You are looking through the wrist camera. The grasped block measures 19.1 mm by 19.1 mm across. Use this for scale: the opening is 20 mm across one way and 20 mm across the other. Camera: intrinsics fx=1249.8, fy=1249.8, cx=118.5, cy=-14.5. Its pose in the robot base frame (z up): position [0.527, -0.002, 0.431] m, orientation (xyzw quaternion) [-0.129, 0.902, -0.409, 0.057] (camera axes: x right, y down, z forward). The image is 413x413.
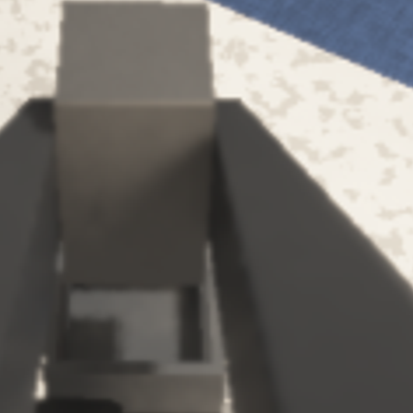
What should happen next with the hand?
It's lined up and straight, so push it straight in.

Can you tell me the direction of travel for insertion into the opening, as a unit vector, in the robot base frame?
[-0.02, 0.04, -1.00]

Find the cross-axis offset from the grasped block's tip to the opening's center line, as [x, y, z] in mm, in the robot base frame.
[0.0, -0.1, 0.0]

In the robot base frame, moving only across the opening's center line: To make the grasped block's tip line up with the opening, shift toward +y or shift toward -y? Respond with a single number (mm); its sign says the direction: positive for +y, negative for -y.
-0.1

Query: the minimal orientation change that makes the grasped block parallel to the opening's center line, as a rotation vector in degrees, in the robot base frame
[0, 0, 0]

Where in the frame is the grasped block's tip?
[134, 230]

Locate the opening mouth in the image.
[134, 299]

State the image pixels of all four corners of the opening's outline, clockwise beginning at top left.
[70, 245], [198, 246], [203, 357], [63, 355]

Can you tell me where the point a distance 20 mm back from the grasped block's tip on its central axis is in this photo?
[134, 130]

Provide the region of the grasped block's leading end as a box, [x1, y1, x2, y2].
[63, 179, 204, 285]

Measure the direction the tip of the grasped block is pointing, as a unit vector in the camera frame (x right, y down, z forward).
[0.01, 0.78, 0.63]

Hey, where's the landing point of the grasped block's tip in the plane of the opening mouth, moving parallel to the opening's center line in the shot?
[134, 299]
